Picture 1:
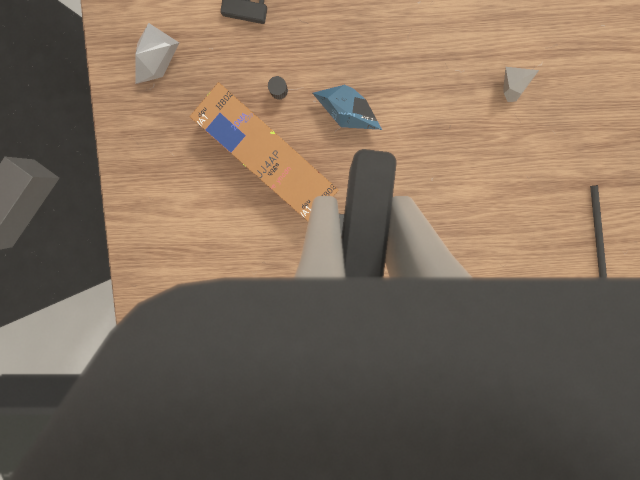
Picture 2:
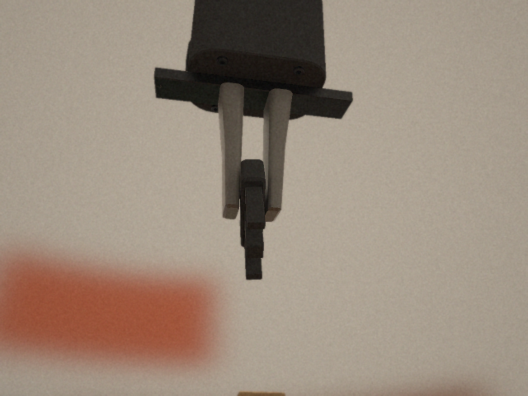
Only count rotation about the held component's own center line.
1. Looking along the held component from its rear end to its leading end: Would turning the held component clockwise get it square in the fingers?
no
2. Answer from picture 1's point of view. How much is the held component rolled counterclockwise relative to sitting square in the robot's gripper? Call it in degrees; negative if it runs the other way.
-7
